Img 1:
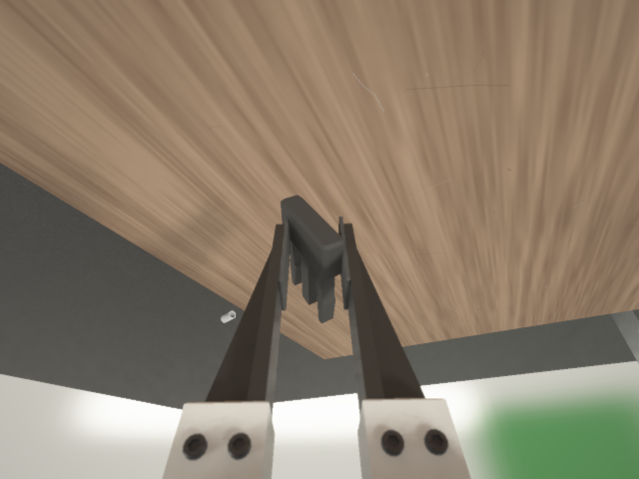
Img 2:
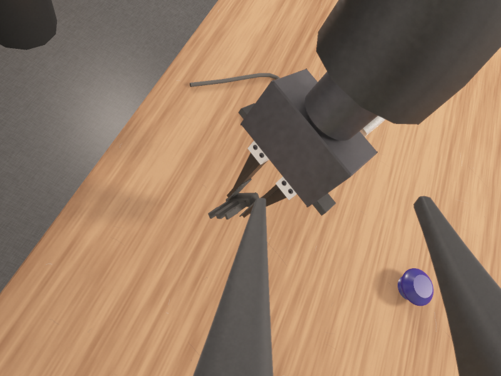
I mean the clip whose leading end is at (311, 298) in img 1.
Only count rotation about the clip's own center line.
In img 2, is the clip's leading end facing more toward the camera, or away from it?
Toward
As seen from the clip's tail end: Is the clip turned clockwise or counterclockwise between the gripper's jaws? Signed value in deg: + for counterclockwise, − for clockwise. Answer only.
29
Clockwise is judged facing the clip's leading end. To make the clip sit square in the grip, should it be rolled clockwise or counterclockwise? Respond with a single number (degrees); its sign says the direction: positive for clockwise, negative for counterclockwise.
-29
